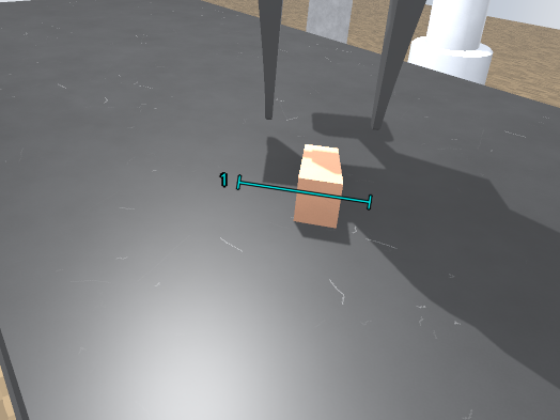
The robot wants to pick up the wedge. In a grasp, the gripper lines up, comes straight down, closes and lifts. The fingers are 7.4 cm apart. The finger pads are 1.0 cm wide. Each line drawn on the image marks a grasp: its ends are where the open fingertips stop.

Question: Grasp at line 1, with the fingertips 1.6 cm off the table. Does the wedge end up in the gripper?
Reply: Yes.
